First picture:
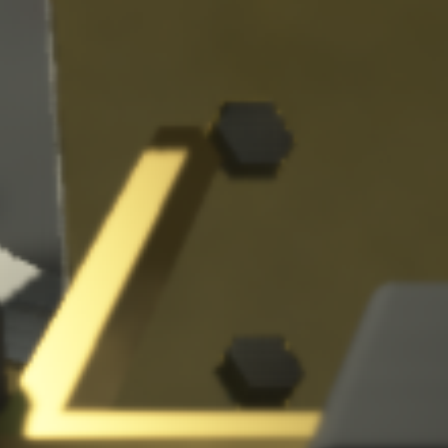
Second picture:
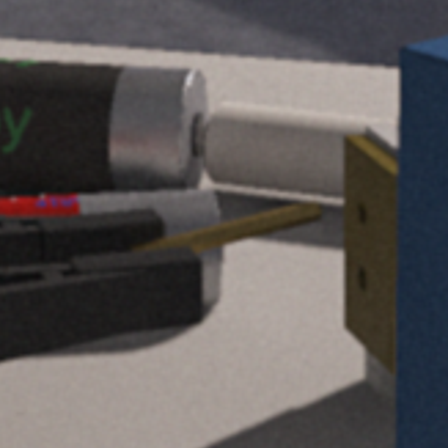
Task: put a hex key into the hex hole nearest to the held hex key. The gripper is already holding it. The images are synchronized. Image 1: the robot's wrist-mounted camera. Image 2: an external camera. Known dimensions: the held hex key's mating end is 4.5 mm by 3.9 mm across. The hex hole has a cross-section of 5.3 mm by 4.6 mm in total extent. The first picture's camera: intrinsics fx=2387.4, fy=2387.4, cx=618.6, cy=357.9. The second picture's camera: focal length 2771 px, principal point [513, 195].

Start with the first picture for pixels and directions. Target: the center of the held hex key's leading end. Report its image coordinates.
[182, 157]
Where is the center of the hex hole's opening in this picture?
[248, 140]
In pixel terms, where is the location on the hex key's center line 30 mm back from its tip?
[70, 384]
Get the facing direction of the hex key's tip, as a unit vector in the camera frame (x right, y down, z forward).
[0.00, -0.41, 0.91]
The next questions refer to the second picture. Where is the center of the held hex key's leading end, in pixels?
[319, 209]
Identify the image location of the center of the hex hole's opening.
[362, 212]
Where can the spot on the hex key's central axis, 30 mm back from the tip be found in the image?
[177, 246]
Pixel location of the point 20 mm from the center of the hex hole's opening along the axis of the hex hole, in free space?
[268, 223]
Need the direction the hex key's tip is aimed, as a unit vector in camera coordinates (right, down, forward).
[0.91, -0.24, 0.34]
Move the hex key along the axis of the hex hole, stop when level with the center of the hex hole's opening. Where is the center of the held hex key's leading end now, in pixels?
[358, 205]
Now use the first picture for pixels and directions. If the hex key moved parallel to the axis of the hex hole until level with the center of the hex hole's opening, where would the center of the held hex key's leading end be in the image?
[207, 129]
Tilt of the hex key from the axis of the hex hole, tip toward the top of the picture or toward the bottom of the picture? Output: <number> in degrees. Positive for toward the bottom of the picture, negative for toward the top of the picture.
-8.0
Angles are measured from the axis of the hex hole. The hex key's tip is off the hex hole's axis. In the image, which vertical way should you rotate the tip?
Down
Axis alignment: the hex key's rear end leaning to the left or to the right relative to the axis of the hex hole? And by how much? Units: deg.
Right, 0.1°
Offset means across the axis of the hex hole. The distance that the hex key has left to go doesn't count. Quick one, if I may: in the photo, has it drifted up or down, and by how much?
Up, 0.7 mm
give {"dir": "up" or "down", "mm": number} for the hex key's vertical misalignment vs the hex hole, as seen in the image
{"dir": "up", "mm": 0.7}
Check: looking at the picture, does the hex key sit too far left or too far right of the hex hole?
Too far left
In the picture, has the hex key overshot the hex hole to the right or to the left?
It has overshot to the left.
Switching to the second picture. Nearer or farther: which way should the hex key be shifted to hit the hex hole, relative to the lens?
Nearer
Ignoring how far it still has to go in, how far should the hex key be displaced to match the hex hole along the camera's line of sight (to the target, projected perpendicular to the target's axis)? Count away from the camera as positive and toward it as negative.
-2.0 mm
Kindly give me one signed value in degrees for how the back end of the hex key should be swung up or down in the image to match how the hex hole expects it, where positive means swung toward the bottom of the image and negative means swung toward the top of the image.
-7.6°
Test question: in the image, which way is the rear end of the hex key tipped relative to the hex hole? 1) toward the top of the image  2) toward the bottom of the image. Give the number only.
2
